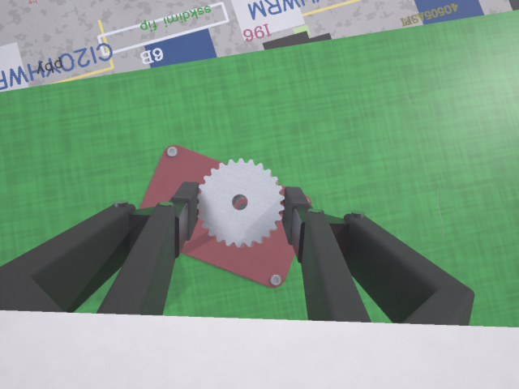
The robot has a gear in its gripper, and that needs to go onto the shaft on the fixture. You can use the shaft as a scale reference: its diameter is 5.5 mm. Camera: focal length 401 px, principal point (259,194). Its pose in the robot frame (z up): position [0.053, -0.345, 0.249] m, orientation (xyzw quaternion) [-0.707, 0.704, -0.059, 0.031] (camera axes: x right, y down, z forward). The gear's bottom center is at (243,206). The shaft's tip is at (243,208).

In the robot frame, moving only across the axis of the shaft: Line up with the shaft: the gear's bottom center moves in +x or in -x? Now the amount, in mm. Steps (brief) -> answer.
Move right ≈ 0.2 mm, along [0.00, -1.00, 0.00]
Move down in the image ≈ 0.8 mm, along [-1.00, 0.00, 0.00]
x: 0.2 × 0.0 + 0.8 × -1.0 = -0.8 mm
Answer: 0.8 mm -x
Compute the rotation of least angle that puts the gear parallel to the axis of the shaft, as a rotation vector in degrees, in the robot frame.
[6, 0, 0]
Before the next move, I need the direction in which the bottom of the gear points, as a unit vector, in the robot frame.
[-0.01, -0.10, -0.99]
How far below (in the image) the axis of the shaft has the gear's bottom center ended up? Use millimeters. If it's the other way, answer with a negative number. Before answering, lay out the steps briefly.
Bottom at (243,206), shaft at (243,208)
Gap along the axis ≈ 3.0 mm
Pushed straight on, it lands at (243,206)
Its miss has a component of 1.6 px up in the image
Scale that way ≈ 2.05 px/mm
Offset = 1.6 / 2.05 = 0.8 mm
Answer: -0.8
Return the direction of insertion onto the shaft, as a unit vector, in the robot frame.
[0.00, 0.00, -1.00]
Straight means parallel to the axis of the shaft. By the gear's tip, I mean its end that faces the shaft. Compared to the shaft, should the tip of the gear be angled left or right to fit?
Left.
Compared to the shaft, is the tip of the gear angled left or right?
Right.
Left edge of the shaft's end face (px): (238,208)
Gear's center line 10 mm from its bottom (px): (241,203)
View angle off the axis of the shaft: 5°
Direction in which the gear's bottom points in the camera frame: [0.06, 0.13, 0.99]
